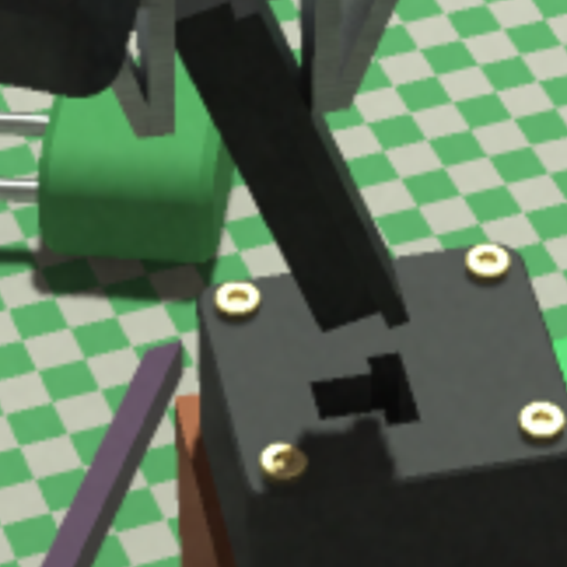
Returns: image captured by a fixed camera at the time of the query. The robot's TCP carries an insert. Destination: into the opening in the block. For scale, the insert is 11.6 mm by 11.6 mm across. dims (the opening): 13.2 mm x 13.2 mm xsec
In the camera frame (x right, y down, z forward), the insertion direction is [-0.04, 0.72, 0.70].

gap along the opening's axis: 17.6 mm

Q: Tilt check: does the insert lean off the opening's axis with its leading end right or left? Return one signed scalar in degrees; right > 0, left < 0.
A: 16

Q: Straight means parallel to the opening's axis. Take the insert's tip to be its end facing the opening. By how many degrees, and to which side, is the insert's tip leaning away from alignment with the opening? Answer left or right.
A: 16 degrees, right
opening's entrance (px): (362, 393)
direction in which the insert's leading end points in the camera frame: [0.23, 0.54, 0.81]
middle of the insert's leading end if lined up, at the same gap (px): (363, 301)
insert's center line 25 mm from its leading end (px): (306, 198)

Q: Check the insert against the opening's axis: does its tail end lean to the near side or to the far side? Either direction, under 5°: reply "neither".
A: near side

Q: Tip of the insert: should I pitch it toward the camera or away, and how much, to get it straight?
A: Toward, 12°

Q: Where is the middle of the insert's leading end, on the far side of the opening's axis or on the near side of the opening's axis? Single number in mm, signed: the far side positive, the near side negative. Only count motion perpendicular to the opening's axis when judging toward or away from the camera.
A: -0.1
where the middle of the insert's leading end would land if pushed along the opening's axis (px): (357, 394)
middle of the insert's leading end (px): (358, 302)
